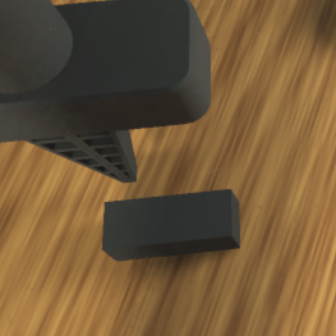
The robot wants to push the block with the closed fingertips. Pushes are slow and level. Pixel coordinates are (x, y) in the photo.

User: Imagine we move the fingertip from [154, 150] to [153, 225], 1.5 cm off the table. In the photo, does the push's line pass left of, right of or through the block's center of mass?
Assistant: Left of it

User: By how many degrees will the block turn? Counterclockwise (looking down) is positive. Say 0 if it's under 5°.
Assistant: 23
